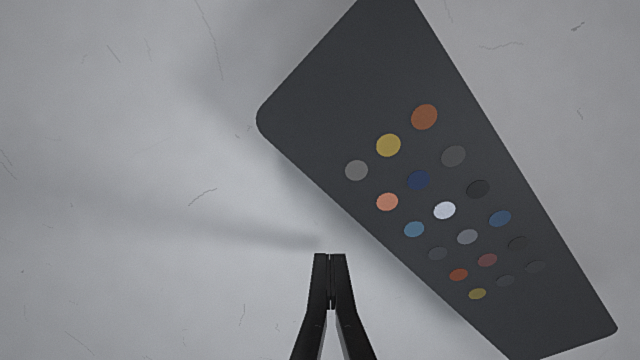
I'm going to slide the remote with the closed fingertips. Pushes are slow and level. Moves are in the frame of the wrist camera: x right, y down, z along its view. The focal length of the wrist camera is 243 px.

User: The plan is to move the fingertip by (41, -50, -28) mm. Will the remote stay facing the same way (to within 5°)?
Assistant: No.
